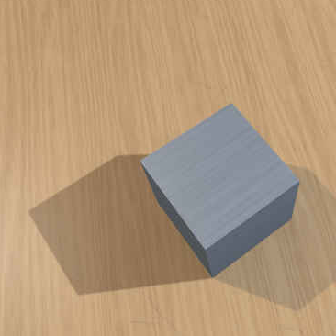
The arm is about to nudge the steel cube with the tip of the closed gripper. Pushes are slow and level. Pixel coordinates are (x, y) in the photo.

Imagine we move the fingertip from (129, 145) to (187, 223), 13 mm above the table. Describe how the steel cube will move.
It slides, and turns counterclockwise by about 35° (seen from above).
